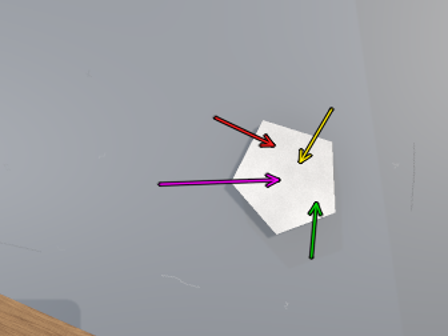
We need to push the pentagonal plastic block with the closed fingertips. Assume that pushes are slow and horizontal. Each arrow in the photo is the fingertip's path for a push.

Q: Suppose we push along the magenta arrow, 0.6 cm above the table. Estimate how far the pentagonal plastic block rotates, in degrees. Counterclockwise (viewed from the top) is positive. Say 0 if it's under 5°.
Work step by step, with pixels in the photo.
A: The push goes from [159, 184] to [277, 179].
In the photo, it goes mostly right.
The center of mass is at [289, 179].
The push's line passes through the center of mass.
Pushing right, through the center of mass, slides it with almost no turn.
Answer: 0
